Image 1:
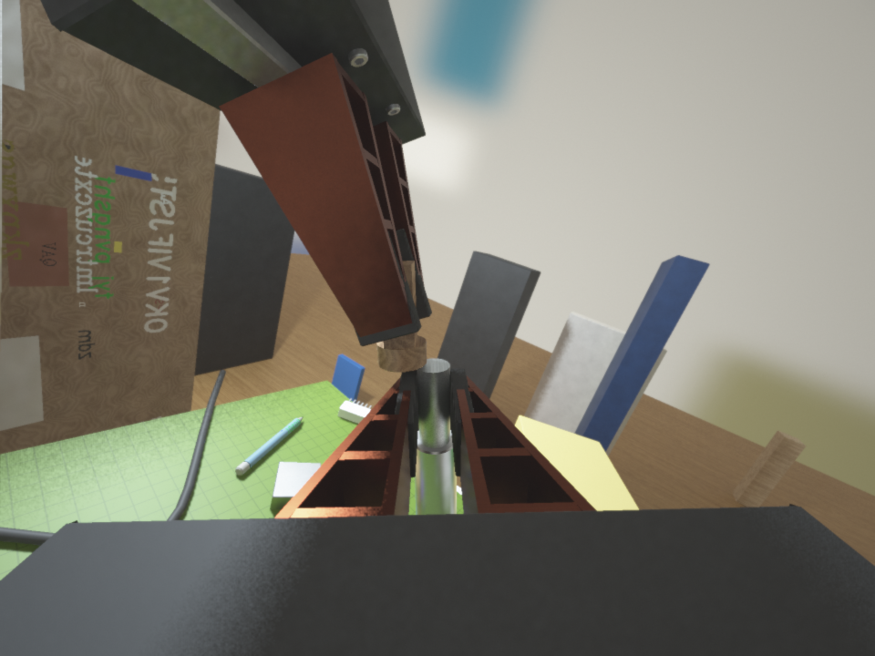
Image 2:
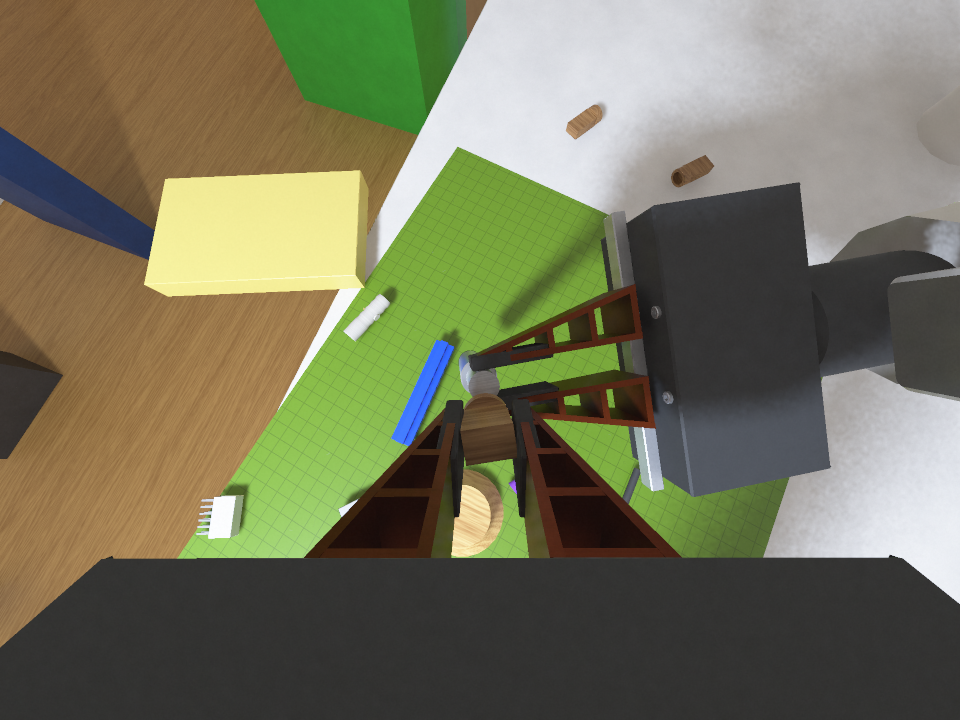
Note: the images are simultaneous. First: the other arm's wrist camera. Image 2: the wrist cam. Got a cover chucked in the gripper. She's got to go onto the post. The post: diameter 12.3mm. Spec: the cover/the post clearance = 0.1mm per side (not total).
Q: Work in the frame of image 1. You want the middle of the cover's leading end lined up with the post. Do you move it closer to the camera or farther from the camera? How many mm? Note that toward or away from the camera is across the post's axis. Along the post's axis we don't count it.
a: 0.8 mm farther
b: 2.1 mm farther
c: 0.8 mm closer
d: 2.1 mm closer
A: d
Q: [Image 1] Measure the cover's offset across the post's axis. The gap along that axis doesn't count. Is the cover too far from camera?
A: Yes
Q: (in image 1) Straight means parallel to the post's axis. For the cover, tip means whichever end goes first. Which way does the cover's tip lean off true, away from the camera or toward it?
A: Toward
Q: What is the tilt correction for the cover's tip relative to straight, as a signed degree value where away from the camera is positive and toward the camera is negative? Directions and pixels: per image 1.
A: +3°
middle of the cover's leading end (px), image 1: [402, 362]
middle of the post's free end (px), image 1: [433, 365]
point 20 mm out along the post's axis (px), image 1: [432, 313]
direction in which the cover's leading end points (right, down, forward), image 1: [0.02, 0.96, 0.27]
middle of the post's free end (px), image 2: [484, 386]
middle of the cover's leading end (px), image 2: [485, 415]
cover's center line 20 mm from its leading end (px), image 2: [487, 429]
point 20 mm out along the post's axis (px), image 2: [488, 394]
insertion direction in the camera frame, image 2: [-0.06, -0.06, 1.00]
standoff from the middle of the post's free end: 0.6 mm
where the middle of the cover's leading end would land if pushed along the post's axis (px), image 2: [485, 415]
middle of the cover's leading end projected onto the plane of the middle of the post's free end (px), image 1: [402, 364]
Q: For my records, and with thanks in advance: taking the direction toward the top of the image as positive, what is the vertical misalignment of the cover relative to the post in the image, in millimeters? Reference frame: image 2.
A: -11.5 mm
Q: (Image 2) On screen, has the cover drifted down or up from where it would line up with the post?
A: Down
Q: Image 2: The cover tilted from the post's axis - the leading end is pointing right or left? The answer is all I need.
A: right
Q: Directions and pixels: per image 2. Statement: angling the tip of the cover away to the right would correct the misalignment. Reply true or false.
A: false
